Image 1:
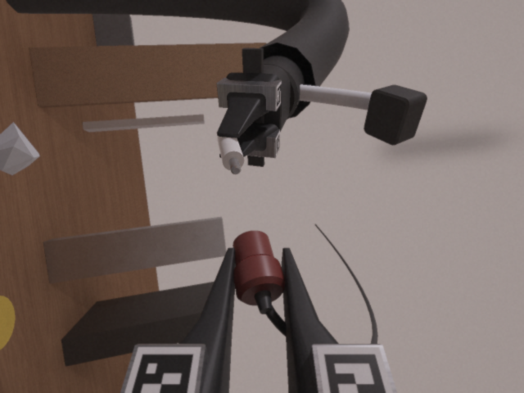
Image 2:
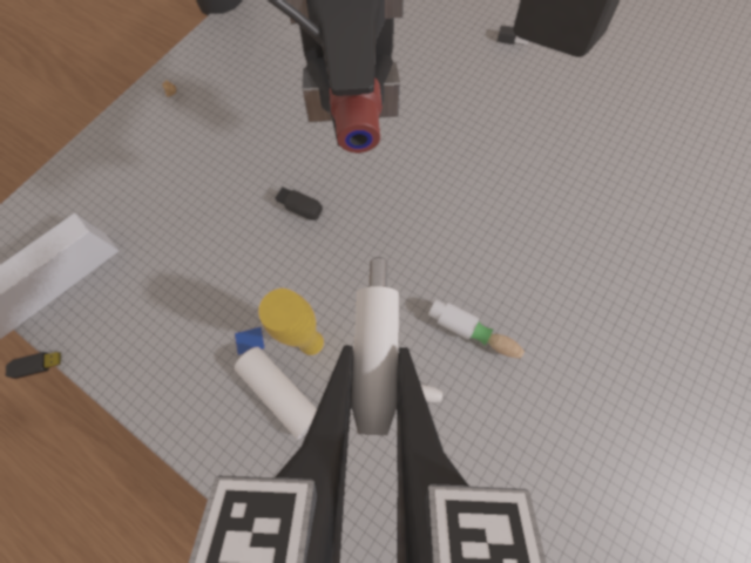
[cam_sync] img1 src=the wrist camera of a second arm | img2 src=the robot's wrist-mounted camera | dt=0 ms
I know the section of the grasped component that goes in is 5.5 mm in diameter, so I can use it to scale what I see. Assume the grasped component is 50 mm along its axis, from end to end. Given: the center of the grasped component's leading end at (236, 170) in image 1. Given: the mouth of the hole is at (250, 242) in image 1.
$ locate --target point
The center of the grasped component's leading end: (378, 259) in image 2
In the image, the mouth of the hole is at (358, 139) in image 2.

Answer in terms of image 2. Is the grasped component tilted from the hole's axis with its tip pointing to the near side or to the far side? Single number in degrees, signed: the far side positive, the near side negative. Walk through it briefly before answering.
If it were straight, the grasped component would be seen about 66° from end-on
It's seen about 67° from end-on
Its tail end leans 67 - 66 = 1° to the far side, so its tip points to the near side
Answer: -1

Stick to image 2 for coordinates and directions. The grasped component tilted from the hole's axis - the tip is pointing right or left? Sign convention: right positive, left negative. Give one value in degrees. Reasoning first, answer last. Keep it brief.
Tip at (378, 259)
50 mm back along its center line: (372, 434)
If it were straight, that would be at (395, 434)
The difference has a component of 22.2 px left
At about 3.82 px/mm, that's 22.2 / 3.82 = 5.8 mm
Its tail end leans asin(5.8 / 50) = 7° that way, so its tip points right
Answer: +7

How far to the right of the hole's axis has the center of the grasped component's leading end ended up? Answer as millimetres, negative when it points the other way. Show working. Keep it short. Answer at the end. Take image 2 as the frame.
Tip at (378, 259), hole at (358, 139)
Gap along the axis ≈ 45.8 mm
Pushed straight in, it lands at (367, 138)
Its miss has a component of 8.9 px right
Scale that way ≈ 2.88 px/mm
Offset = 8.9 / 2.88 = 3.1 mm
Answer: +3.1
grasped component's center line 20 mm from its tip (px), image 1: (231, 154)
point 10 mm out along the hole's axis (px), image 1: (247, 224)
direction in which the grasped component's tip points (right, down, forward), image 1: [0.21, 0.56, -0.80]
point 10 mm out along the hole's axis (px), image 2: (360, 163)
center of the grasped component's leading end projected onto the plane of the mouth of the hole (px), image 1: (251, 237)

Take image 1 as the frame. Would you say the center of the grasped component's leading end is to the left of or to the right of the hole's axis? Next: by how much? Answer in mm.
0.5 mm right

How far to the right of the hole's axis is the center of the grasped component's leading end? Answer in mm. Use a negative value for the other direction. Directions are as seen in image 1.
+0.5

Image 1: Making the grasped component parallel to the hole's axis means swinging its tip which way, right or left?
left
